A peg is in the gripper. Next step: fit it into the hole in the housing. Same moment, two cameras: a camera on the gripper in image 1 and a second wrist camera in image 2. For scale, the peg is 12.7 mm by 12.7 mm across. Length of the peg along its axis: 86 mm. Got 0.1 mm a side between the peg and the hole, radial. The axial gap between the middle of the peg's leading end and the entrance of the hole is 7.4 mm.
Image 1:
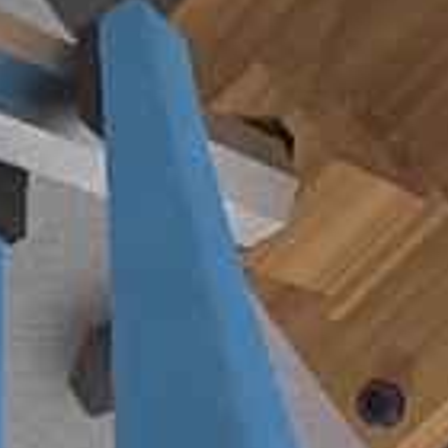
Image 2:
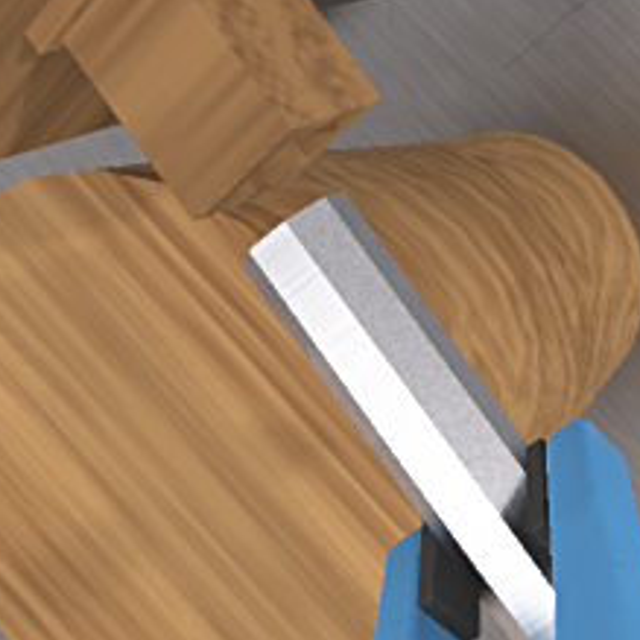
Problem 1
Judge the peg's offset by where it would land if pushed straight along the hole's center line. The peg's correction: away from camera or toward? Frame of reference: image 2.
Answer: Away from the camera.
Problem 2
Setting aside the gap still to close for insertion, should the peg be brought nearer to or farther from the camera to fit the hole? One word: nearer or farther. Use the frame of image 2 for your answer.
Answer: farther
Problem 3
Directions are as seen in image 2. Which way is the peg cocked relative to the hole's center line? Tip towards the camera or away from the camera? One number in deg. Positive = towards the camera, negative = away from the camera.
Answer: 0
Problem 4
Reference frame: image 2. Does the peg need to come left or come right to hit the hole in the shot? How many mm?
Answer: Right, 4.2 mm
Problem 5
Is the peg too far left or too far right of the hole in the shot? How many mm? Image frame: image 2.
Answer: Left, 4.2 mm
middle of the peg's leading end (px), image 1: (246, 188)
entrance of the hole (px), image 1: (245, 159)
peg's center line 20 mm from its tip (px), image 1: (154, 150)
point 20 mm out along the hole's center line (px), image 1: (158, 121)
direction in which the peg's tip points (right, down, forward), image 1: [0.58, 0.32, 0.75]
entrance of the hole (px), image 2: (289, 159)
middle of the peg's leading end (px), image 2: (292, 228)
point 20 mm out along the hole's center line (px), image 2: (394, 304)
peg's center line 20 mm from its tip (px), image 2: (401, 379)
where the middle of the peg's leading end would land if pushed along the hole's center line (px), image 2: (252, 173)
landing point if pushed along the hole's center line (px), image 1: (277, 200)
